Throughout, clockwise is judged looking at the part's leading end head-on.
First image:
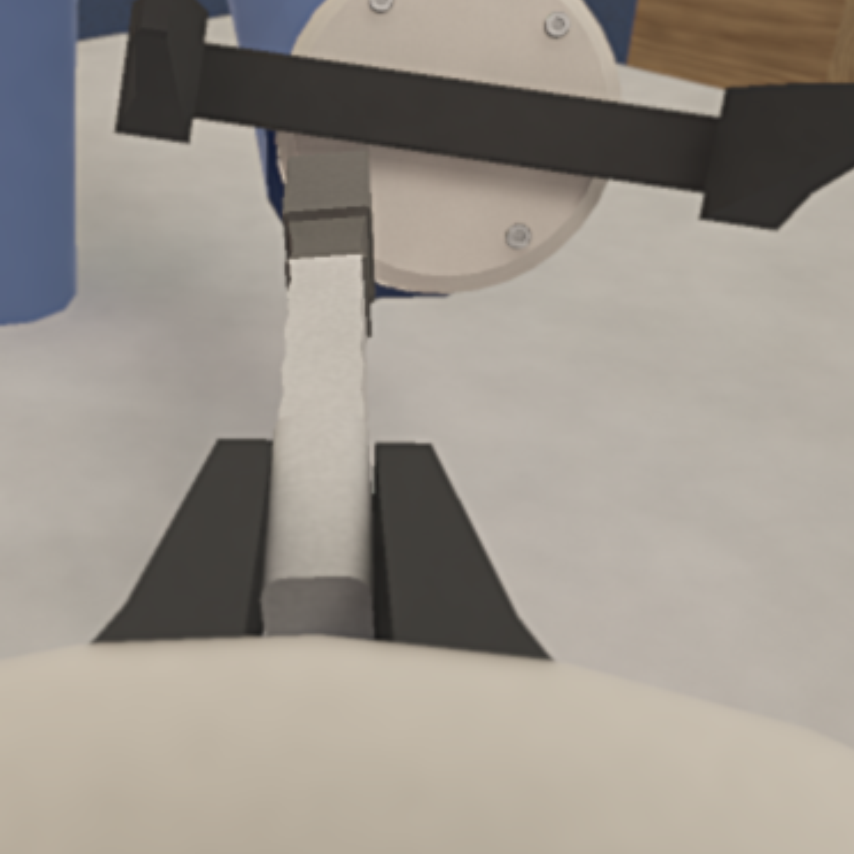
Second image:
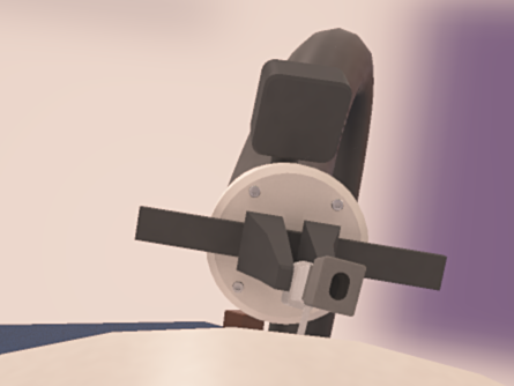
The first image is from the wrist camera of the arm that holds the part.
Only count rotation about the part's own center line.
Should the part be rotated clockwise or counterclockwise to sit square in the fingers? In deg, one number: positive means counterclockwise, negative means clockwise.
5
